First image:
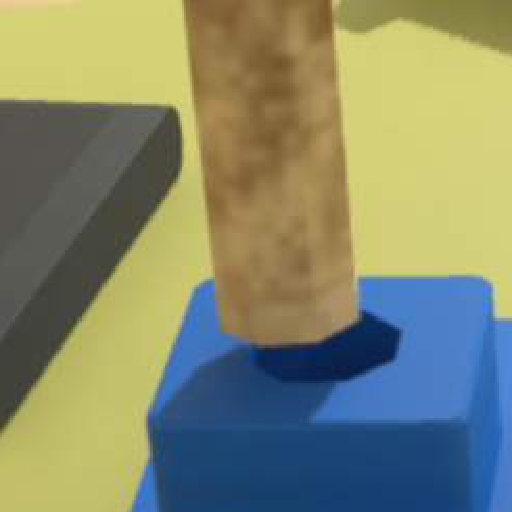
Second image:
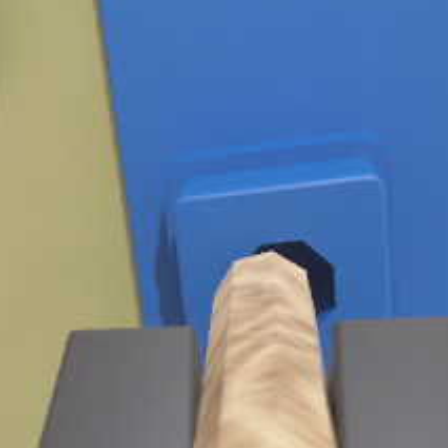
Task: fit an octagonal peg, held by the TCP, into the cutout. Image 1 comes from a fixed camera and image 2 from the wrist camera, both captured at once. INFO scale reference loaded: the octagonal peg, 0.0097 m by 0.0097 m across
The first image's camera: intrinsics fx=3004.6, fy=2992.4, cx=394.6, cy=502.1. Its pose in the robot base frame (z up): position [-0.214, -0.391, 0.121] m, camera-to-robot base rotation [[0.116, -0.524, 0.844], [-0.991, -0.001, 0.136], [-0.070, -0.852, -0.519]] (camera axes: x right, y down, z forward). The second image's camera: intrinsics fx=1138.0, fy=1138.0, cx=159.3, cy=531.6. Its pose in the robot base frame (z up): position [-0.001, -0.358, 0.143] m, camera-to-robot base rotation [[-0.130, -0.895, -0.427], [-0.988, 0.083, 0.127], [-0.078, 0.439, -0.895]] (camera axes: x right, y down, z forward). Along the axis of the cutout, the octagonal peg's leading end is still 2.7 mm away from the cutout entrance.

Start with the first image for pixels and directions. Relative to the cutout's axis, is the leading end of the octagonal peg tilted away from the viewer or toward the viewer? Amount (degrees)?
0°
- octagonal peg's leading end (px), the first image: (289, 311)
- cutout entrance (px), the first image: (324, 345)
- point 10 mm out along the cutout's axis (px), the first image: (312, 217)
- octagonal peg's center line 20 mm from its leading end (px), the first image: (262, 44)
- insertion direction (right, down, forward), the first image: [0.07, 0.85, 0.52]
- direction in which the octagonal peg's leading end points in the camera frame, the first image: [0.07, 0.85, 0.52]
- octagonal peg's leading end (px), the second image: (264, 300)
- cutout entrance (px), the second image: (285, 292)
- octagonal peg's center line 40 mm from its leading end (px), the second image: (266, 441)
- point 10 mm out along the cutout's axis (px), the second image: (287, 317)
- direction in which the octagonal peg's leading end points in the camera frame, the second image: [0.08, -0.44, 0.90]
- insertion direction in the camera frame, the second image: [0.08, -0.44, 0.90]
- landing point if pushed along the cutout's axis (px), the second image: (264, 294)
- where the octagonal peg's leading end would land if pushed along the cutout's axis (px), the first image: (292, 345)
